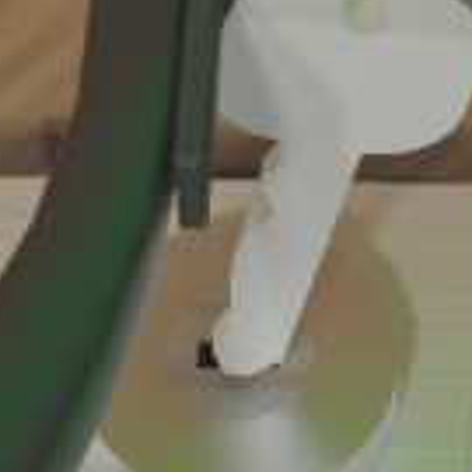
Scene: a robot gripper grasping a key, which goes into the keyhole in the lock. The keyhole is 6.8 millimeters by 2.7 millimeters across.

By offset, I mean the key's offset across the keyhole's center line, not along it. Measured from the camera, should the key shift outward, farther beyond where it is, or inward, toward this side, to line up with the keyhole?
Outward

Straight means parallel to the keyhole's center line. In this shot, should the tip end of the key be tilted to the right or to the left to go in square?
It should be tilted to the right.
